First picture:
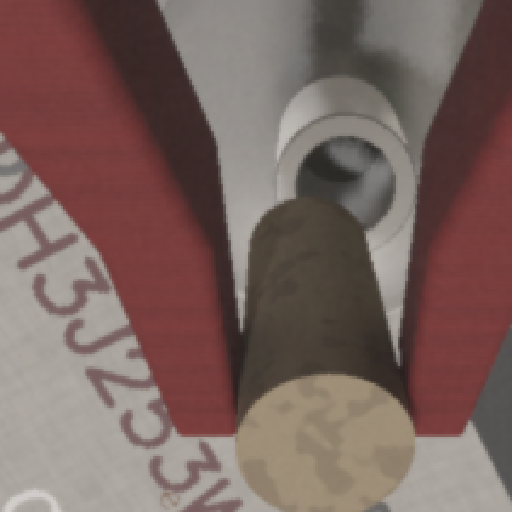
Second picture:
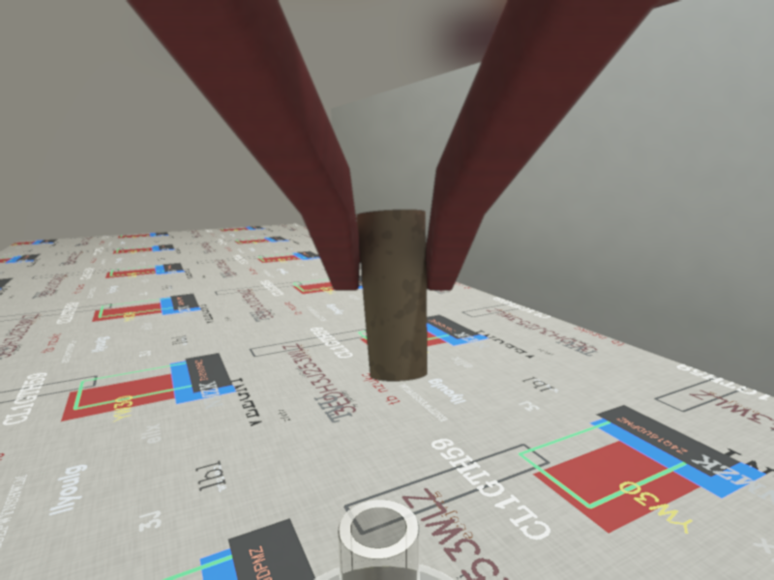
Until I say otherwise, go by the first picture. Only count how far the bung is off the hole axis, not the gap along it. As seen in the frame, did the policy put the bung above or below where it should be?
Above
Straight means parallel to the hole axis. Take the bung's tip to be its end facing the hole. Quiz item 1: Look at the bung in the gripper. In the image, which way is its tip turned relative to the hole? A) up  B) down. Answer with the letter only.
A
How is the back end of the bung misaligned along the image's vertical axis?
Tilted down
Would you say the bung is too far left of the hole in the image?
Yes
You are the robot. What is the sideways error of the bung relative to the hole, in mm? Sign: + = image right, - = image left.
-5.0 mm
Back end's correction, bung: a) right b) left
b
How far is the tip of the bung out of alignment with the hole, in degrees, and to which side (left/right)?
2 degrees, left
